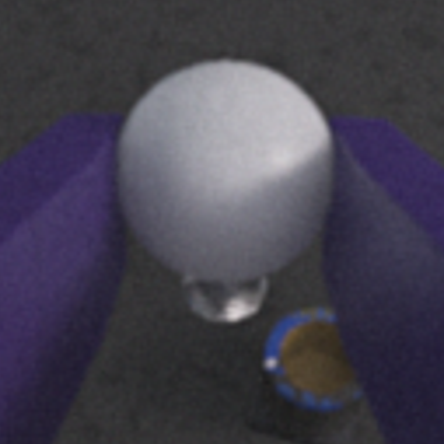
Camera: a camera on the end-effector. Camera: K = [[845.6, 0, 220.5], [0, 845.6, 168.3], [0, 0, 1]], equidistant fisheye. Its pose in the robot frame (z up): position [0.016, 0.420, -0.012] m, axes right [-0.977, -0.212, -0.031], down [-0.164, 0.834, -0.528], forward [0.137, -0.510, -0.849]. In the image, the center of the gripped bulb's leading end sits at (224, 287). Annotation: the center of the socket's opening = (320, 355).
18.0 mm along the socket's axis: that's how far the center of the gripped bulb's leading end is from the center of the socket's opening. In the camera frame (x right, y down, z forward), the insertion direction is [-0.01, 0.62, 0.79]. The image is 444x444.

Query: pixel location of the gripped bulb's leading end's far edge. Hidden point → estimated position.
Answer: (230, 253)
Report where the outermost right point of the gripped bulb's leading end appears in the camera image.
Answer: (263, 292)
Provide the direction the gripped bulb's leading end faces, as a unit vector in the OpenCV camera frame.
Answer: [0.00, 0.61, 0.79]
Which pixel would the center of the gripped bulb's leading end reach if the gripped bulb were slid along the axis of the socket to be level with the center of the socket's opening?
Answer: (223, 335)
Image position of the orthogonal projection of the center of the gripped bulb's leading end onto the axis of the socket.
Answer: (332, 309)
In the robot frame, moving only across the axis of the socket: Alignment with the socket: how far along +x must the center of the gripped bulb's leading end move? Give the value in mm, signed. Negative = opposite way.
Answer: -18.4
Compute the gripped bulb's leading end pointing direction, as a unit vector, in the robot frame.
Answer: [0.01, 0.11, -0.99]
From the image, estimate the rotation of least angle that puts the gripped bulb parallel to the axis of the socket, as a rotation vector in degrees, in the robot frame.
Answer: [0, 0, 0]
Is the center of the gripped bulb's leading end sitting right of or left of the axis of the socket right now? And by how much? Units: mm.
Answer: 18.4 mm left
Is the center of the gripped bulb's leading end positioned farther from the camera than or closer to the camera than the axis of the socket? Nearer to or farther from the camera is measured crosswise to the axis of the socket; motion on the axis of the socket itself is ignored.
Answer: Farther
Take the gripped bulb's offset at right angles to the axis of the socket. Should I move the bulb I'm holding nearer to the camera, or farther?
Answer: I should move it nearer.
